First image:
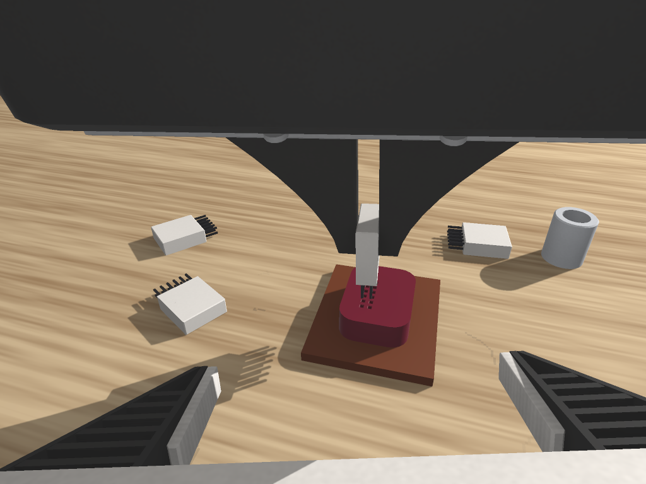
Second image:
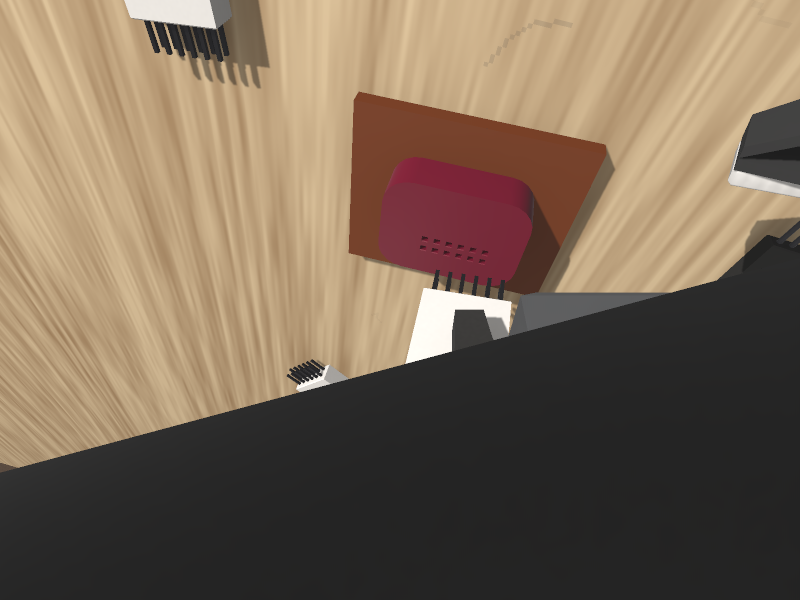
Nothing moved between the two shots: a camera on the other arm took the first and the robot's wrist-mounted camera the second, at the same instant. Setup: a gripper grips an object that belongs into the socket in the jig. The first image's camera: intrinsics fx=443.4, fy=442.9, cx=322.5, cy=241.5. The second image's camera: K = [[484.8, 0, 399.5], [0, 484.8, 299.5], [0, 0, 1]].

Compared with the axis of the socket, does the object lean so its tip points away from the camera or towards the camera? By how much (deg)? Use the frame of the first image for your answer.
1° away
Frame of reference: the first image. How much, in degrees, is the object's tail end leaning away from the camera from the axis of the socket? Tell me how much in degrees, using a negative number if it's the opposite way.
-1
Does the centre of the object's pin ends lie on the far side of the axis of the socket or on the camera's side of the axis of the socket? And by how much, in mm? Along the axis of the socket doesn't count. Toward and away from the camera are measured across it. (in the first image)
4.2 mm to the camera's side
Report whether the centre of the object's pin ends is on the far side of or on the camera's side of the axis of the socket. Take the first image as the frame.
camera's side
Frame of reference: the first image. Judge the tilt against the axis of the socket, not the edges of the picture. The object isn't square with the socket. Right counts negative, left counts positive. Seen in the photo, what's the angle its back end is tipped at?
2°
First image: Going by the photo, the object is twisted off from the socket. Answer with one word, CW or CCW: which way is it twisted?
CCW
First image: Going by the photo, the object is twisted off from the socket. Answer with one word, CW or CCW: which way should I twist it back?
CW
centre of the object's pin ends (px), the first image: [368, 284]
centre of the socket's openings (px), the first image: [369, 294]
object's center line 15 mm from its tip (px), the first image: [368, 244]
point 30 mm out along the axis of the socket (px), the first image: [374, 215]
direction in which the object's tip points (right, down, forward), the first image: [0.04, 0.83, 0.56]
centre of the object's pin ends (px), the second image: [469, 280]
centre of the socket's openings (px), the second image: [453, 250]
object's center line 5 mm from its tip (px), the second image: [466, 299]
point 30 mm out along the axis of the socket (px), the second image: [427, 370]
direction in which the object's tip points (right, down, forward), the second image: [0.21, -0.76, 0.62]
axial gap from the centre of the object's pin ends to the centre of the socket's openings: 7.4 mm
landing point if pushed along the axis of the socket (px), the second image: [473, 255]
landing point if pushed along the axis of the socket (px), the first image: [366, 302]
